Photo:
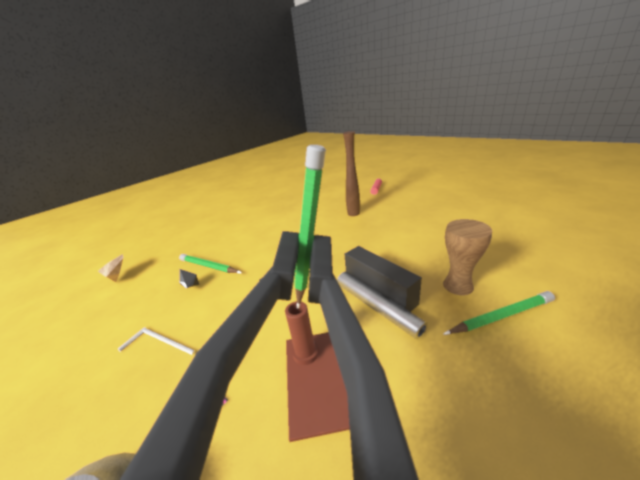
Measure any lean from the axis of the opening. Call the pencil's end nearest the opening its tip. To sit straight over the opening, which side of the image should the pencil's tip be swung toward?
Right
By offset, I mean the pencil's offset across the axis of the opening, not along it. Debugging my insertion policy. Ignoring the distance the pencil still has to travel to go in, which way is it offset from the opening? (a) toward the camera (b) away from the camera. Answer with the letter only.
a
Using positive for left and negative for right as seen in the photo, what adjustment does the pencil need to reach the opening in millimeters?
+1 mm
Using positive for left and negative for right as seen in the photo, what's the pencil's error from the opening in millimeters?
-1 mm
